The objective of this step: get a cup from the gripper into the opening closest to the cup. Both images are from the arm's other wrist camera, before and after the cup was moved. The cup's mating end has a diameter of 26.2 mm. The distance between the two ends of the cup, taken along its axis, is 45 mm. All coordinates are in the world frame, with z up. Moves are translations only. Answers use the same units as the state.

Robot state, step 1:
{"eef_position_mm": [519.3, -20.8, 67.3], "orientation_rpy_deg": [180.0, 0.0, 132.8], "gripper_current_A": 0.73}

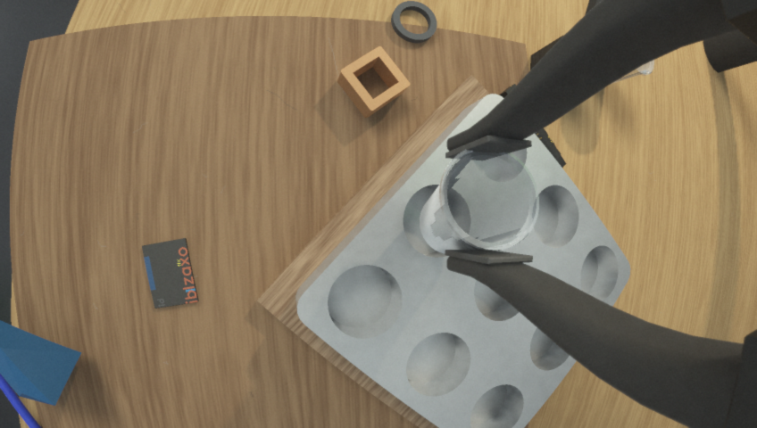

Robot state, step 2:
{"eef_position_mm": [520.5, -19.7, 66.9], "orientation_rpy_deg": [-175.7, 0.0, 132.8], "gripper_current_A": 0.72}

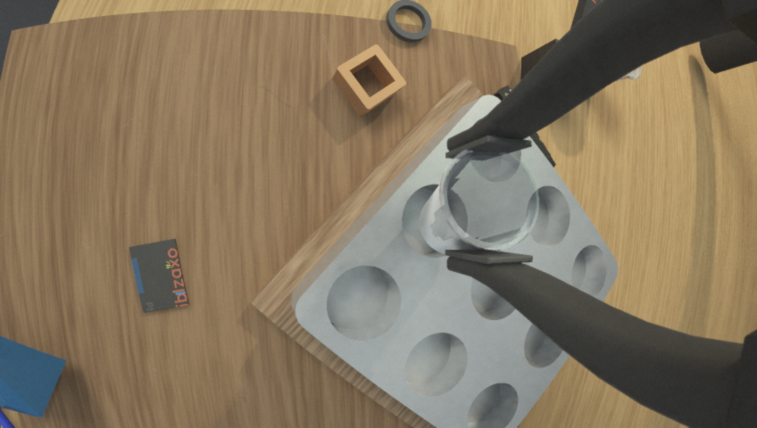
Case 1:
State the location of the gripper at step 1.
[519.3, -20.8, 67.3]

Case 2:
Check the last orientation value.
[-175.7, 0.0, 132.8]

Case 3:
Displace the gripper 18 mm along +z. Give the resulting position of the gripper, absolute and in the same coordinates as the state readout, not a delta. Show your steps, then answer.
Now at [520.5, -19.7, 66.9]
Move by [0.0, 0.0, 18.0]
x: 520.5 + 0.0 = 520.5
y: -19.7 + 0.0 = -19.7
z: 66.9 + 18.0 = 84.9
Answer: [520.5, -19.7, 84.9]
